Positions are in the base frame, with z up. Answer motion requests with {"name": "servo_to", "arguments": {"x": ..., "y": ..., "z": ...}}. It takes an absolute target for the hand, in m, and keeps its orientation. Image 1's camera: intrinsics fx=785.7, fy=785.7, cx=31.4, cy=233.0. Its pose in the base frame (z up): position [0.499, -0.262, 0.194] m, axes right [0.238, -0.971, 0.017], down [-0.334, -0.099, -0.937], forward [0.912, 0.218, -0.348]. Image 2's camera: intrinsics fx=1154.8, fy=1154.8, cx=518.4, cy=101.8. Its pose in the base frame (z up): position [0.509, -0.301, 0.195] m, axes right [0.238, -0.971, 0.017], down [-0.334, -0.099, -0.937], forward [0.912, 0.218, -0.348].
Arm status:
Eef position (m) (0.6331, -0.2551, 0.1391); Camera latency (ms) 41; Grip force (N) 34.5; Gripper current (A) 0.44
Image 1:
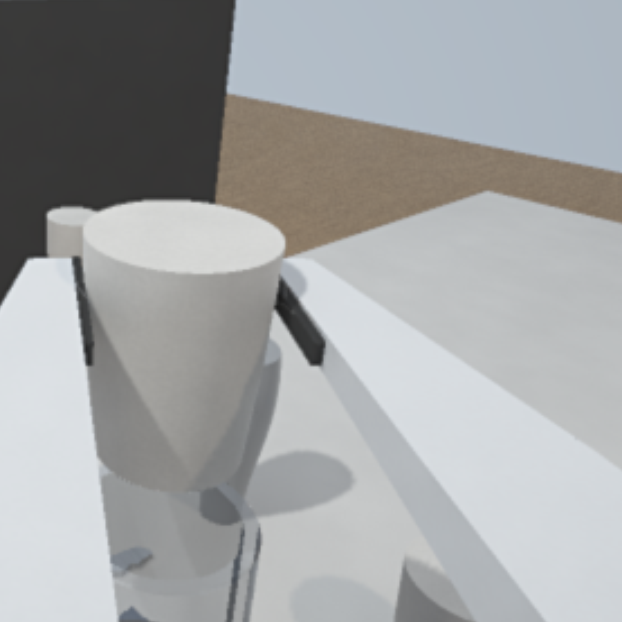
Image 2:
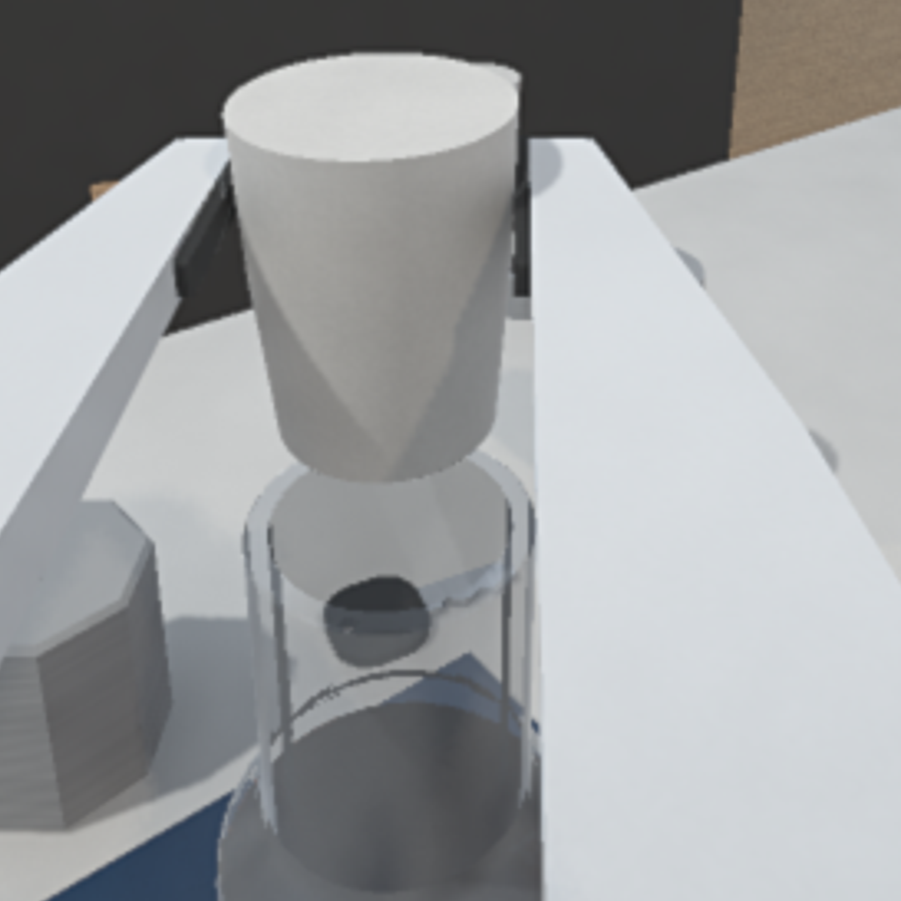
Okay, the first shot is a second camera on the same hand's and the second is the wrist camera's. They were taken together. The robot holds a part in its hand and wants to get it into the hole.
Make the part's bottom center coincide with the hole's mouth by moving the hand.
{"name": "servo_to", "arguments": {"x": 0.6331, "y": -0.2551, "z": 0.1223}}
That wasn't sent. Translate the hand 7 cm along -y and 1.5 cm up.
{"name": "servo_to", "arguments": {"x": 0.6331, "y": -0.3251, "z": 0.1541}}
